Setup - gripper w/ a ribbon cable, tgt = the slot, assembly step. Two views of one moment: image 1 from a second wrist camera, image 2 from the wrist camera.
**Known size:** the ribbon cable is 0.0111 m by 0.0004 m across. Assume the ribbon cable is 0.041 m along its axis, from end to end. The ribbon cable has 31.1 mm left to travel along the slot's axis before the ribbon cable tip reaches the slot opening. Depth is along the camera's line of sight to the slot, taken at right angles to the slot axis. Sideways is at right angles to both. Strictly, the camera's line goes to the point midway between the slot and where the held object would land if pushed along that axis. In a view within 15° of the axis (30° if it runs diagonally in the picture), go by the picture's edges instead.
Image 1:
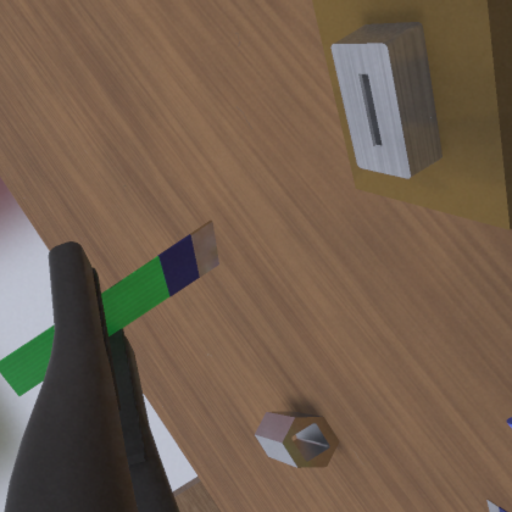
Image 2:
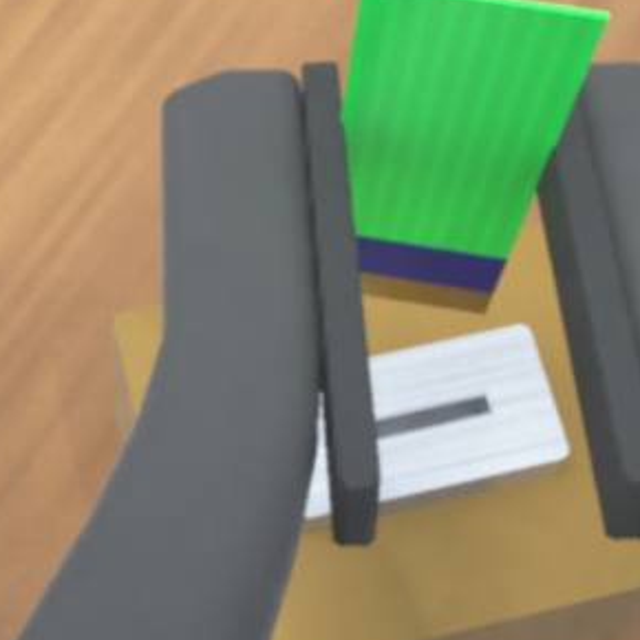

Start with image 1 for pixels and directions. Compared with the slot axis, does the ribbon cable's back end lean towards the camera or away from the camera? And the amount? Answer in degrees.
1° away

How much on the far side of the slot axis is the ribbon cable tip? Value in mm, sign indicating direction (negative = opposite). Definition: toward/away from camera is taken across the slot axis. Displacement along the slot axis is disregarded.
3

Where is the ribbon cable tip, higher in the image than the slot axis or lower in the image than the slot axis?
lower

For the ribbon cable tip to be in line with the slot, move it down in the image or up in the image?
up

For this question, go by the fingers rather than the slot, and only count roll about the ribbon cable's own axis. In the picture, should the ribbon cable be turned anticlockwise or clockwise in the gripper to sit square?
anticlockwise

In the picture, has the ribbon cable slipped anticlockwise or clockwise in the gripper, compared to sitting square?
clockwise

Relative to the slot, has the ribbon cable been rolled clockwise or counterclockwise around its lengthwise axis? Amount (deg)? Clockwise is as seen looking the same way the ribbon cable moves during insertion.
23° clockwise

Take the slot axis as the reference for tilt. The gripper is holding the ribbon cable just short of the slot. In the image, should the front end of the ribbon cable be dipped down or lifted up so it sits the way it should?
down
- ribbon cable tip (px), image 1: (215, 243)
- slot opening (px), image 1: (370, 111)
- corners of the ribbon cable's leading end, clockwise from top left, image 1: (211, 220), (212, 221), (219, 264), (217, 262)
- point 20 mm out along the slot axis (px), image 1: (264, 177)
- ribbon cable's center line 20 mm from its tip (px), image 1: (112, 311)
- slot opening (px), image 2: (417, 418)
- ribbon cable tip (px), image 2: (399, 297)
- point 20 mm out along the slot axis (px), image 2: (457, 337)
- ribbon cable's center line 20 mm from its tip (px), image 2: (434, 176)
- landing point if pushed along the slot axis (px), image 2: (348, 432)
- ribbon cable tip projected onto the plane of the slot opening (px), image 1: (376, 143)

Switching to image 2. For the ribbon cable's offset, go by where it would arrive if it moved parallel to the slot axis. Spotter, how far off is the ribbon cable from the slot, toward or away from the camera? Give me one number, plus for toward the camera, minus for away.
+3 mm

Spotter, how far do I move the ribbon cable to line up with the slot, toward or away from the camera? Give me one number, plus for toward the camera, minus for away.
-3 mm
